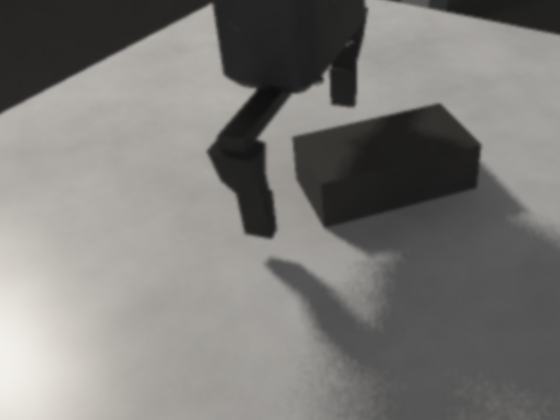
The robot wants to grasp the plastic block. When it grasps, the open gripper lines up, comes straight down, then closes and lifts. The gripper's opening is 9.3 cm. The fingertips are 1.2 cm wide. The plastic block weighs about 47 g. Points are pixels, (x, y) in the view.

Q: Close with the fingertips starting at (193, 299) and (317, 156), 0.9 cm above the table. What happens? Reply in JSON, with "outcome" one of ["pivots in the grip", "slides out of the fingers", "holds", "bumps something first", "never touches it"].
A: {"outcome": "bumps something first"}
